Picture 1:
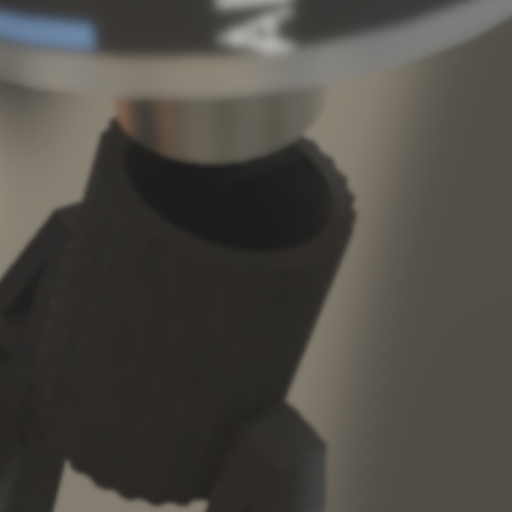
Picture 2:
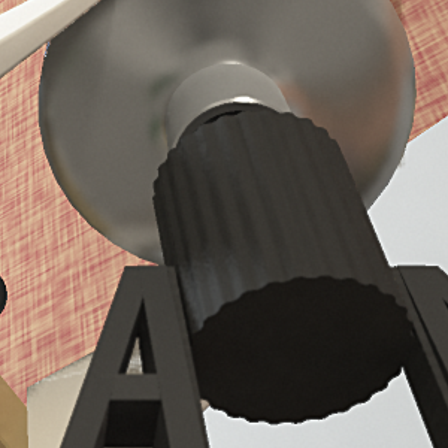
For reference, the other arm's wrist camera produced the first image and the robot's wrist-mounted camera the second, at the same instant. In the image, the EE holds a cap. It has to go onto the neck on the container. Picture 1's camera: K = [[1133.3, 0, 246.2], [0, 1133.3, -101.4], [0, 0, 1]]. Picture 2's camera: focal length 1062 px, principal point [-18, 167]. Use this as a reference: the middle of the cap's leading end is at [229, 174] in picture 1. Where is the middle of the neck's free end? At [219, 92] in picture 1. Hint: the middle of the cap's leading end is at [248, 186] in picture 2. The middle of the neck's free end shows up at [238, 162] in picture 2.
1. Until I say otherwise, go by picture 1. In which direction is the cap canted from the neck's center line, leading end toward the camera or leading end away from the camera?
Away
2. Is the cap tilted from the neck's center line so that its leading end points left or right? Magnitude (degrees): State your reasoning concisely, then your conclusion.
Leading end at [229, 174]
30 mm back along its center line: [153, 394]
If it were straight, that would be at [239, 375]
The difference has a component of 86.0 px left
At about 9.08 px/mm, that's 86.0 / 9.08 = 9.5 mm
Its rear end leans asin(9.5 / 30) = 18° that way, so its leading end points right
Answer: Right, 18°
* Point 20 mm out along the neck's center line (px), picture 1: [228, 245]
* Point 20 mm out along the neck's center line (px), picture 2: [254, 217]
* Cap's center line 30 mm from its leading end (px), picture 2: [297, 352]
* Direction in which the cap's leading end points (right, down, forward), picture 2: [0.00, -0.64, 0.77]
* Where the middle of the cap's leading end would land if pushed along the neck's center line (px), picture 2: [239, 158]
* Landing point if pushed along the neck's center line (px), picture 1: [224, 88]
